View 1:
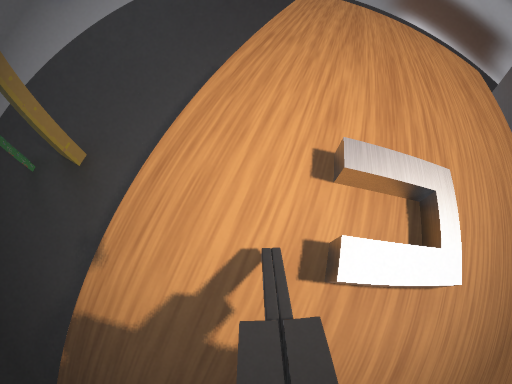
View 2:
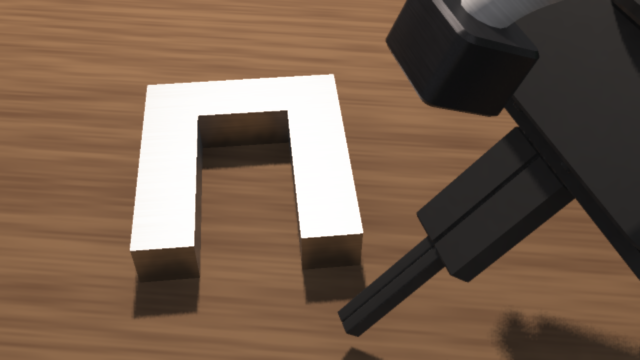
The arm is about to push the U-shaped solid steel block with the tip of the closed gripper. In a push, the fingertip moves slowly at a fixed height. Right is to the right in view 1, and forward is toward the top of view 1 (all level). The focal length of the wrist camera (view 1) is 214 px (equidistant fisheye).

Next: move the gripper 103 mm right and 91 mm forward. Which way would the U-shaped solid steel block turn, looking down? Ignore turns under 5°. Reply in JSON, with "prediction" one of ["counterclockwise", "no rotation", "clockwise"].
{"prediction": "clockwise"}

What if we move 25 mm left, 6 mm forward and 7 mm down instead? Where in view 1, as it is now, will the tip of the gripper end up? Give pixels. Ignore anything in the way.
(232, 245)

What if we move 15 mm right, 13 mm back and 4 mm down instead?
(293, 273)
